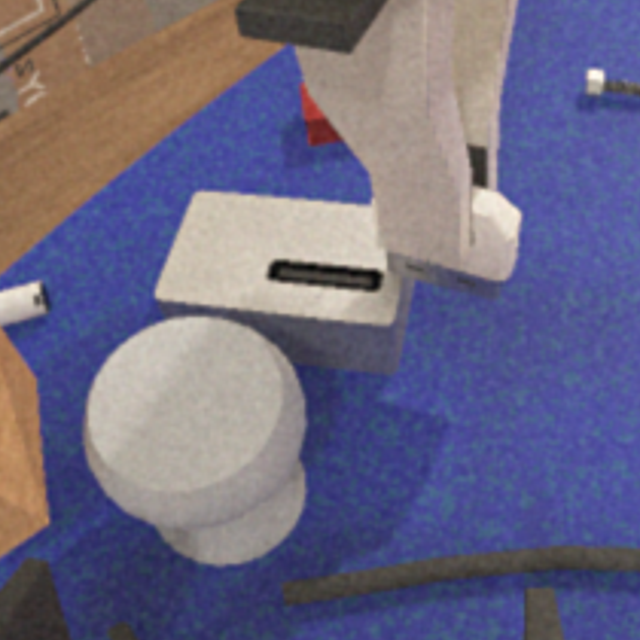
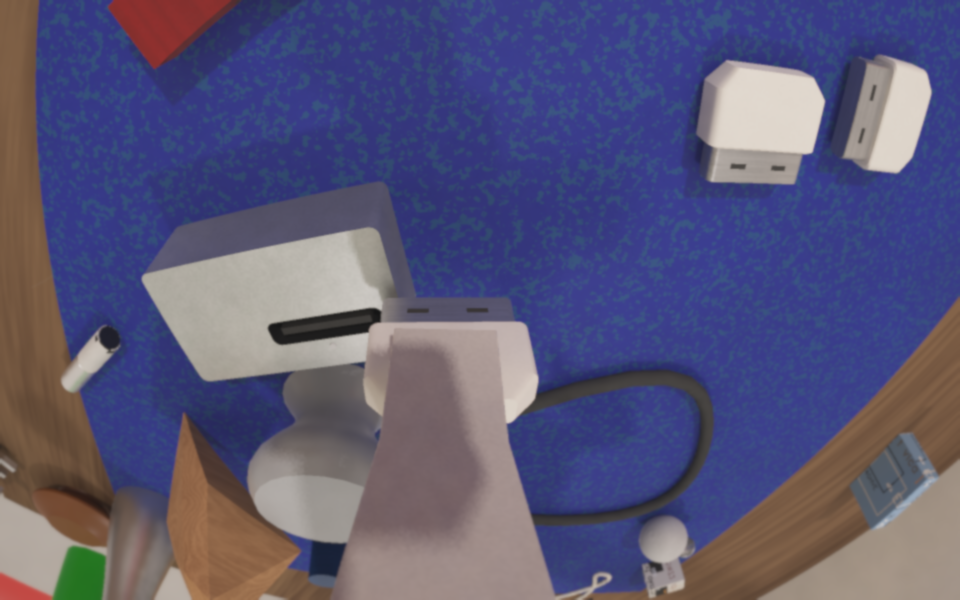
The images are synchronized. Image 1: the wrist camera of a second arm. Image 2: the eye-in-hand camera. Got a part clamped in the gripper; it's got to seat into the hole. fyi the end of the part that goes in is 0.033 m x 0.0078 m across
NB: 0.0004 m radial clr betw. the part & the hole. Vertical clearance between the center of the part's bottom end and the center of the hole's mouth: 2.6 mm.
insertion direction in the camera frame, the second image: [-0.07, -0.62, 0.78]
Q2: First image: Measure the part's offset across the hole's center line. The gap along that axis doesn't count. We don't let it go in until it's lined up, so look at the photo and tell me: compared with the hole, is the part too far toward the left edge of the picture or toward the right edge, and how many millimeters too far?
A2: Toward the right edge, 33.7 mm
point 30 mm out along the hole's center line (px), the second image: (307, 412)
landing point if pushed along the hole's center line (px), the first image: (444, 282)
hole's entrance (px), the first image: (324, 275)
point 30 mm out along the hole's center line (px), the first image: (312, 202)
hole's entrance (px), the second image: (325, 327)
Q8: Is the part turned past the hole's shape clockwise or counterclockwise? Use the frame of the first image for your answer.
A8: clockwise
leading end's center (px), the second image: (446, 308)
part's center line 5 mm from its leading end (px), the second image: (447, 321)
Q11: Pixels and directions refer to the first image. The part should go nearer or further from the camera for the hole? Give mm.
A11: Further, 6.1 mm.
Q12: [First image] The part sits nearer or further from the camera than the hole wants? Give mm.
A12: Nearer, 6.1 mm.
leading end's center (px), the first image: (444, 276)
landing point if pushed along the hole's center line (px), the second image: (446, 302)
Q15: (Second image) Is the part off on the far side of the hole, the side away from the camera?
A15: No
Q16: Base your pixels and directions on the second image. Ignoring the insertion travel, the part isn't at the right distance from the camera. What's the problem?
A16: It's too close to the camera.
